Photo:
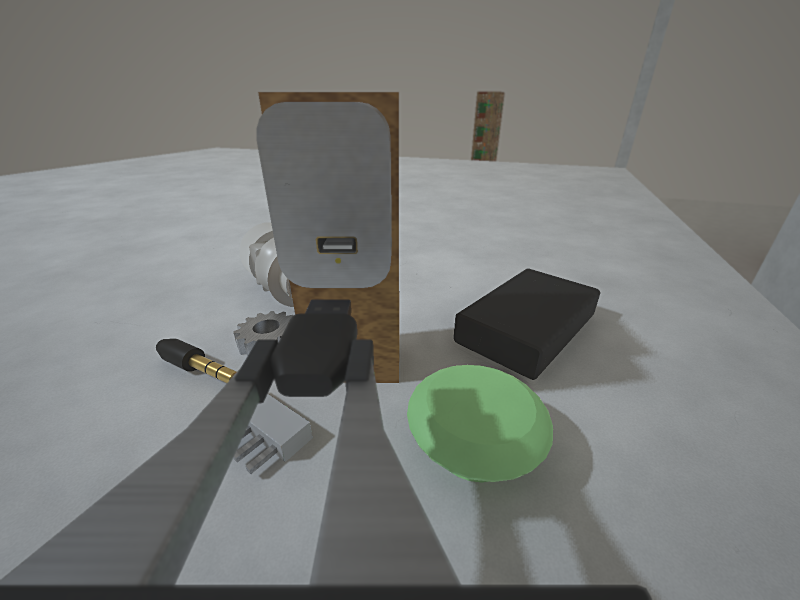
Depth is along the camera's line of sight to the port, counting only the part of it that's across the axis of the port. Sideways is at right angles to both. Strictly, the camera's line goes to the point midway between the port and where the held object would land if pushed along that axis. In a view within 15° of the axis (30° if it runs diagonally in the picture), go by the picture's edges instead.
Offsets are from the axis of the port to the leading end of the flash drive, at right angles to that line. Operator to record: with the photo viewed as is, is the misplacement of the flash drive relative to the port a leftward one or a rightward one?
Rightward

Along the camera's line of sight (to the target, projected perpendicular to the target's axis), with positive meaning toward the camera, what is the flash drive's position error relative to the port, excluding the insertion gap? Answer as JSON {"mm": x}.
{"mm": -11.3}

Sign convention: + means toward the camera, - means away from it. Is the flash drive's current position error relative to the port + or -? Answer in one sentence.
The error is -.

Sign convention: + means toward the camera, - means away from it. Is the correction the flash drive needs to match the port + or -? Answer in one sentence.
The correction is +.
